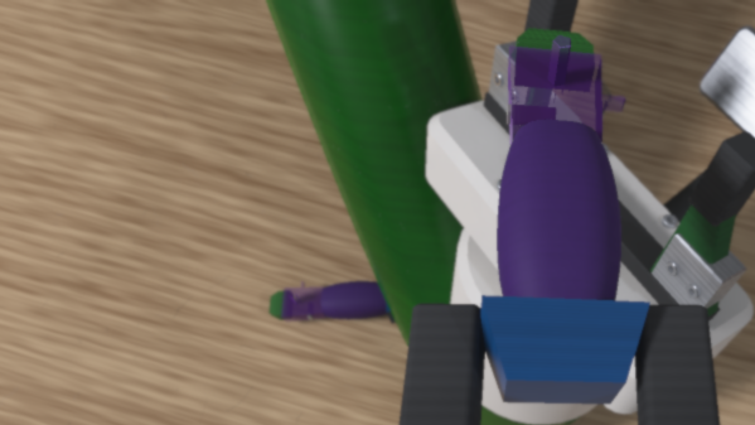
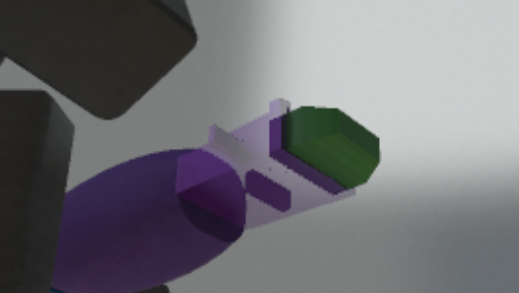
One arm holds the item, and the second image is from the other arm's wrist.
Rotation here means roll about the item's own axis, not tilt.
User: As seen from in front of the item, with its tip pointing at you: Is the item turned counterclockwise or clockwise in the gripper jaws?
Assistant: Counterclockwise

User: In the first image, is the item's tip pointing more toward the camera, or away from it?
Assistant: Away

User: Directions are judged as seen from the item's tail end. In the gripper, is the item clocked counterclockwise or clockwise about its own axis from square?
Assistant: Clockwise

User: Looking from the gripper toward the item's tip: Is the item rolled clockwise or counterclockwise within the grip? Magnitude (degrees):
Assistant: Clockwise, 7.4 deg

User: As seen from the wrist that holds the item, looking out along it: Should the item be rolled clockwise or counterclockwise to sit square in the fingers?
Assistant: Counterclockwise
